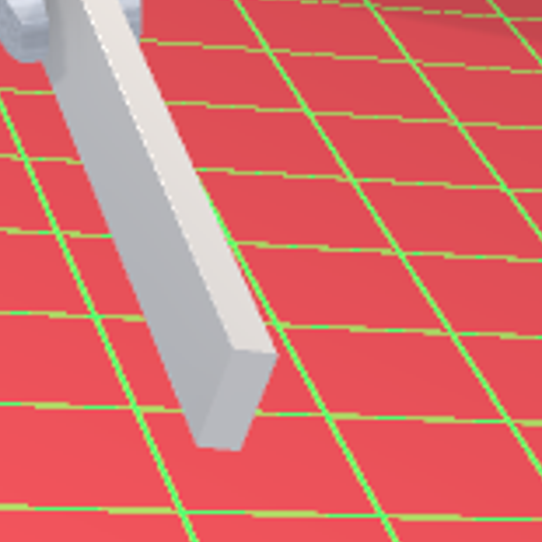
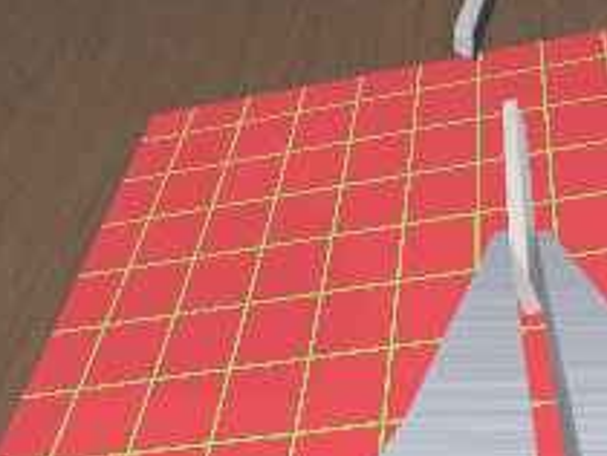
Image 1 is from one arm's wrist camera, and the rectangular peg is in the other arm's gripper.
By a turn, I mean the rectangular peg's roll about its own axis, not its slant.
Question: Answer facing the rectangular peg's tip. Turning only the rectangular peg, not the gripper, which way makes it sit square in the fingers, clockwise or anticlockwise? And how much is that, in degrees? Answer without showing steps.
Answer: anticlockwise, 20 degrees
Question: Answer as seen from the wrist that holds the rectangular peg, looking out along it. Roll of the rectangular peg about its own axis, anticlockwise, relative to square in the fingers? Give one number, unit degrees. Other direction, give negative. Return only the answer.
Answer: 20
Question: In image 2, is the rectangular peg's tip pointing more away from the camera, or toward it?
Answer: away
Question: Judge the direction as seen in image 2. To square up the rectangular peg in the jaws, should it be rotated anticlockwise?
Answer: no
